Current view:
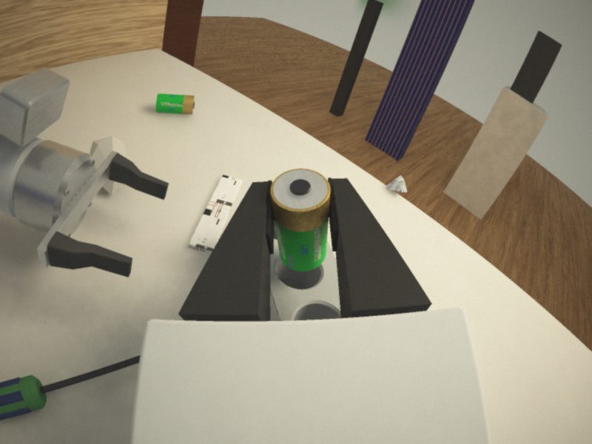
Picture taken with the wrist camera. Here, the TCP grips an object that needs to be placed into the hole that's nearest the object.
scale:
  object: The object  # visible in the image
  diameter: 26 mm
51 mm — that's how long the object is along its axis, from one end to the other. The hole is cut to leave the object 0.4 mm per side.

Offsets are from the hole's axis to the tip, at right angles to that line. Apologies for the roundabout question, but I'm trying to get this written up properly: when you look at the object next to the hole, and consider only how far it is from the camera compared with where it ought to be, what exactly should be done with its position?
Move it closer to the camera
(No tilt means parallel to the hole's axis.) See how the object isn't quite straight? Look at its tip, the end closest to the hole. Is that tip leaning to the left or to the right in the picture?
Right
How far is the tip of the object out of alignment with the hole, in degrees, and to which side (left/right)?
10 degrees, right
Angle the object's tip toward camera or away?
toward
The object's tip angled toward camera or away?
away
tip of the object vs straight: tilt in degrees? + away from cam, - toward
+11°
